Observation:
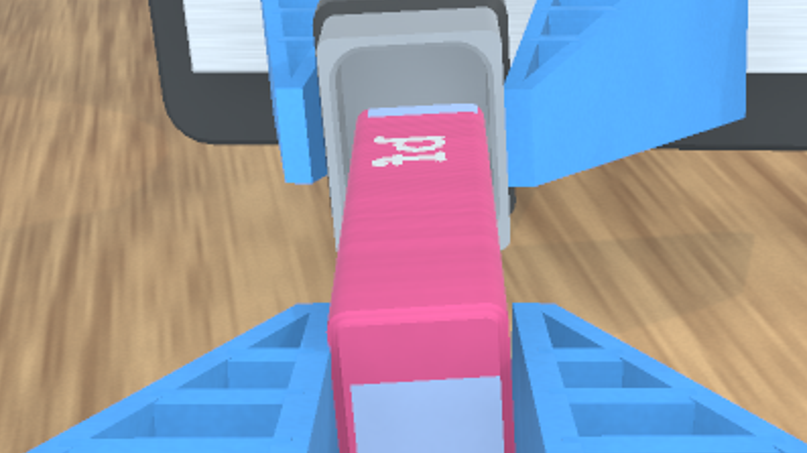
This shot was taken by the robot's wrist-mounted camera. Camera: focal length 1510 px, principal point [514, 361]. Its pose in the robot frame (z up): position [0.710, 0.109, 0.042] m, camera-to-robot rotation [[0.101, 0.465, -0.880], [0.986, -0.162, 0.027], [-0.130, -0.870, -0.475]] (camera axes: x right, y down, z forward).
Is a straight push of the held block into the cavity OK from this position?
Yes. It's lined up and straight, so guide it straight in.

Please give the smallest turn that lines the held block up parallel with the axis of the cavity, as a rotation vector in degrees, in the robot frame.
[0, 0, 0]

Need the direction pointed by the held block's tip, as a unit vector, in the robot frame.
[-1.00, 0.04, -0.05]

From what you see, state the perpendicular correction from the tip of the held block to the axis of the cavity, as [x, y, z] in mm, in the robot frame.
[-0.1, -1.2, 0.1]

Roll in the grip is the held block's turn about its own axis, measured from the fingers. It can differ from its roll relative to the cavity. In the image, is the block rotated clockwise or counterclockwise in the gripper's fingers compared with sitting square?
counterclockwise

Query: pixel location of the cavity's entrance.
[416, 148]

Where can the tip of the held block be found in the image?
[425, 190]

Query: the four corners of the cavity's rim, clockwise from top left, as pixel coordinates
[332, 53], [486, 45], [496, 237], [350, 245]

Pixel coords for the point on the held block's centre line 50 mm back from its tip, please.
[425, 372]

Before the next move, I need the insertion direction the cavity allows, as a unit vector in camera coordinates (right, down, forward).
[-0.05, -0.43, 0.90]

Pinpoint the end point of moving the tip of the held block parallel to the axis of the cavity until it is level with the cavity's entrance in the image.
[425, 147]

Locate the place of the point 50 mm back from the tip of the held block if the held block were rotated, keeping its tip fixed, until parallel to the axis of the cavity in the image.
[424, 372]
